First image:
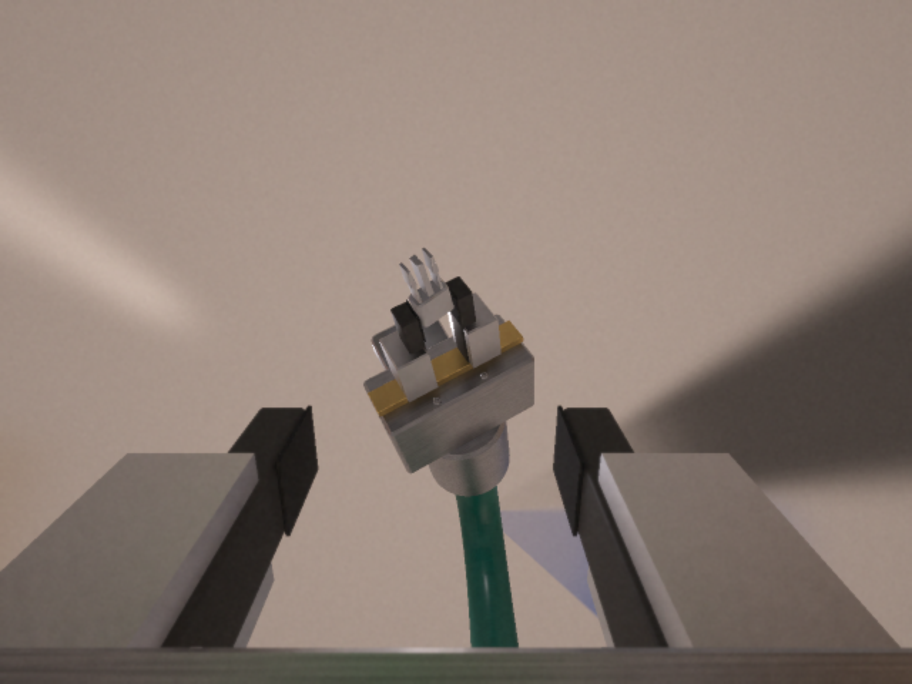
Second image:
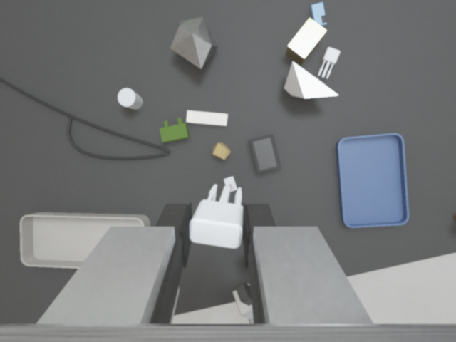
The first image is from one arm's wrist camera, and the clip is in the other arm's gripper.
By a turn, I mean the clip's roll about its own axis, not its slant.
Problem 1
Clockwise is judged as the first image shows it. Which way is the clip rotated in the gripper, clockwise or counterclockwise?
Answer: counterclockwise
